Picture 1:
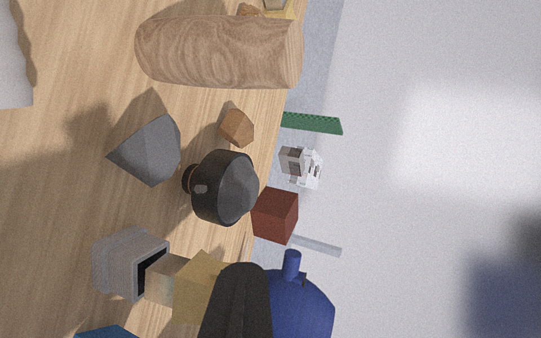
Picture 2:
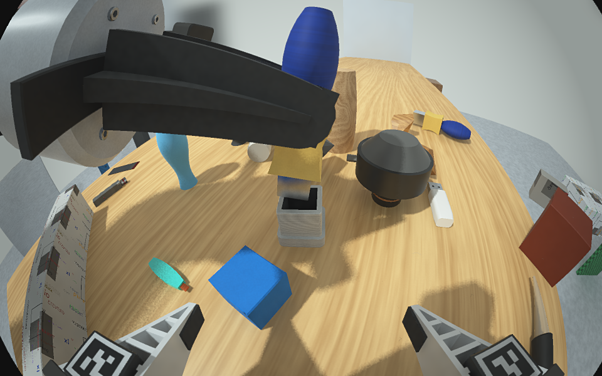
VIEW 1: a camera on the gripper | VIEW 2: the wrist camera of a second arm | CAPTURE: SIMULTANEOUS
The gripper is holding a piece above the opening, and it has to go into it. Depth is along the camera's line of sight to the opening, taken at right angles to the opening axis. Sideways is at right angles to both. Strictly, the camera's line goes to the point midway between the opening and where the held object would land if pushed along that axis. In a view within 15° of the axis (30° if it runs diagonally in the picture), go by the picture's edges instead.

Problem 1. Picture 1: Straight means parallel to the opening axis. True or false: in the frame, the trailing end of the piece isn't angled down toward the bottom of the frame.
True

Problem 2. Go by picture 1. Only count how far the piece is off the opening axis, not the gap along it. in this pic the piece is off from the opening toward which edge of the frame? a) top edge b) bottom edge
b

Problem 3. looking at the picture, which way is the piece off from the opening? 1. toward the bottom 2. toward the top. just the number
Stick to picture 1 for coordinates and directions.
1

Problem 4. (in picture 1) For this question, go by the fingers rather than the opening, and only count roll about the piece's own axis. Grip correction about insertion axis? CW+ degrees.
-17°

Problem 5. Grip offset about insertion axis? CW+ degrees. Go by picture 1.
+17°

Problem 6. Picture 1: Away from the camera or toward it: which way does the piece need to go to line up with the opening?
away

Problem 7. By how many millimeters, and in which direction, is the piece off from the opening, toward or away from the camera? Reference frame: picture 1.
3.3 mm toward the camera

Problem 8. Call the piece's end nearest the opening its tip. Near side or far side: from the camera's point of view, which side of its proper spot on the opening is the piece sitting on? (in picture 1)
Near side

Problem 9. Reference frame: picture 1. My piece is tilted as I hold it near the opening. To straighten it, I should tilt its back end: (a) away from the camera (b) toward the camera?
b

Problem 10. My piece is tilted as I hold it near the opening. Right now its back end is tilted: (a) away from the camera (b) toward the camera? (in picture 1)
a
